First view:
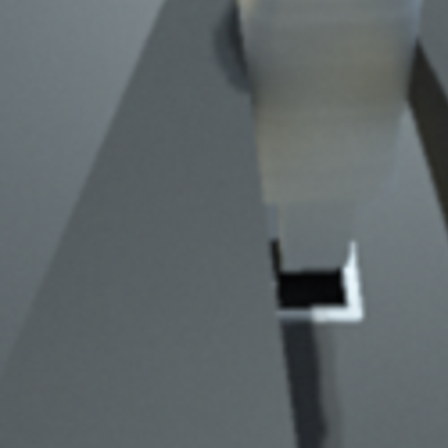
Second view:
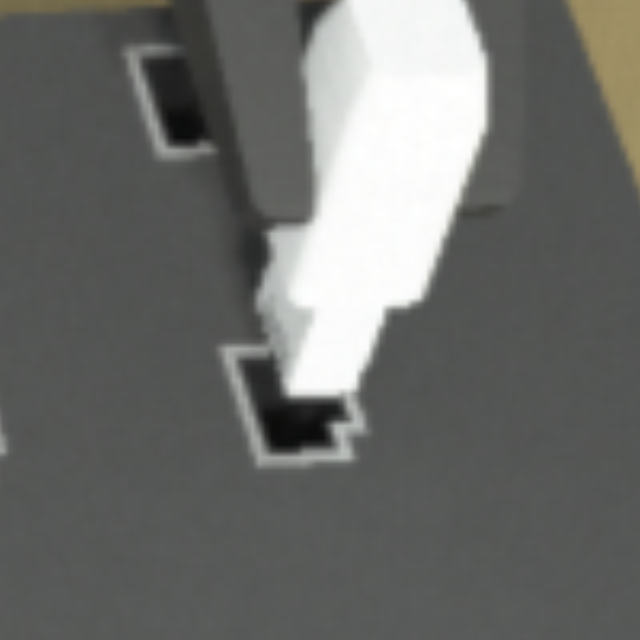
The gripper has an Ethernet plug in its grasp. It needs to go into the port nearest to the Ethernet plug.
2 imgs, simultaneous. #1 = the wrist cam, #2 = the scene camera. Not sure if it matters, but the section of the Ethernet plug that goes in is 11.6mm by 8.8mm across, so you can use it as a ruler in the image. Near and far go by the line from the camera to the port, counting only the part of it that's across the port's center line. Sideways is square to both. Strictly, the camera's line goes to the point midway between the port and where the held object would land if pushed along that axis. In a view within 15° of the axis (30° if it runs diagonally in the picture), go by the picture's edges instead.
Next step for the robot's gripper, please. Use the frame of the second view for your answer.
It's lined up and straight, so guide it straight in.
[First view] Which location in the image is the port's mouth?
(307,252)
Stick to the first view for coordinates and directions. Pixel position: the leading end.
(309,215)
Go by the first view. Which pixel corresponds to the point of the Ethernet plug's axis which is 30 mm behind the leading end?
(320,30)
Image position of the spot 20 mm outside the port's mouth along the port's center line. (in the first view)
(313,146)
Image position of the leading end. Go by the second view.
(303,347)
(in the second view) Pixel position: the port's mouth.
(286,402)
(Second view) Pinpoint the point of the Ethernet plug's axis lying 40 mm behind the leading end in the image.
(399,74)
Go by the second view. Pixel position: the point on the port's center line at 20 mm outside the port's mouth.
(331,272)
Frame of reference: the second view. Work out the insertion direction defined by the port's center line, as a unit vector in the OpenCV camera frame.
[-0.11, 0.67, 0.74]
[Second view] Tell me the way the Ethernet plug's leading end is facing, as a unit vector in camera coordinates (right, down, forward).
[-0.11, 0.66, 0.74]
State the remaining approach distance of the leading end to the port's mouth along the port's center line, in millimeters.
8 mm
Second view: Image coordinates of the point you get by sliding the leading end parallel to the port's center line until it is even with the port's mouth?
(285,399)
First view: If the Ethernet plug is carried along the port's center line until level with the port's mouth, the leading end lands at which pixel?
(307,255)
